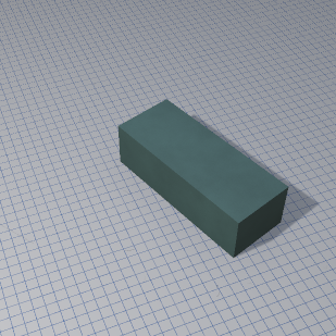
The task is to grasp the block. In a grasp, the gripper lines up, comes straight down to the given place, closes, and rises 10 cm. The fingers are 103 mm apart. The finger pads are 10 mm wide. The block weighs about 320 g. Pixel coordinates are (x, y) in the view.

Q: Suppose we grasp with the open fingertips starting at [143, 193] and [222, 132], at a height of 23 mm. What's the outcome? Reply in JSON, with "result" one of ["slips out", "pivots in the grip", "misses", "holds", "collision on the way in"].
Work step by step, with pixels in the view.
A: Way in: clear.
The fingers overlap it by 20 mm from their tips.
Width at the pads: 57 mm
Once gripped, the pads press on it about 5° from head-on.
Weight: about 320 g
Center of mass: [197, 173], 16 mm horizontally from the middle of where it's gripped
The pads can hold that.
Answer: {"result": "holds"}
